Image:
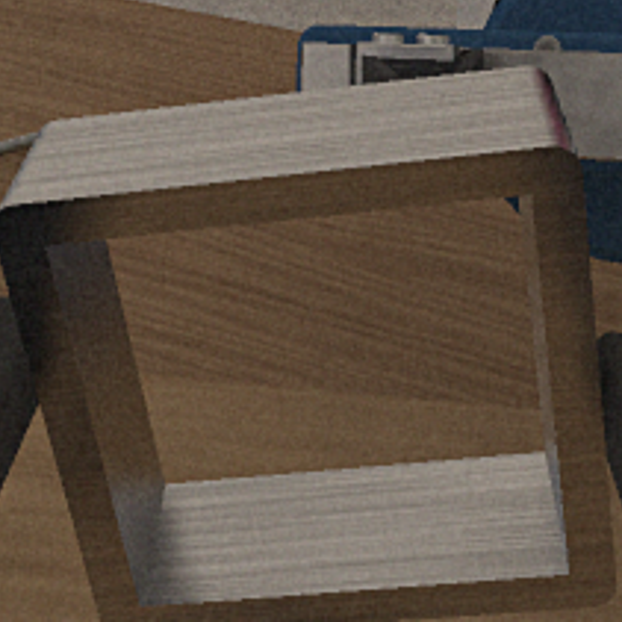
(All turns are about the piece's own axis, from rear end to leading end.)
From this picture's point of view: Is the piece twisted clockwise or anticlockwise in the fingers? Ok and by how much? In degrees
11 deg anticlockwise

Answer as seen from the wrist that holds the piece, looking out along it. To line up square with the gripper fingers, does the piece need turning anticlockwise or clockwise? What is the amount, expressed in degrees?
11 deg clockwise

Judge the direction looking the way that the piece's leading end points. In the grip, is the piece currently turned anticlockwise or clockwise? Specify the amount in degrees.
11 deg anticlockwise

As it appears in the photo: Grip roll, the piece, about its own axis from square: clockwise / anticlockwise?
anticlockwise
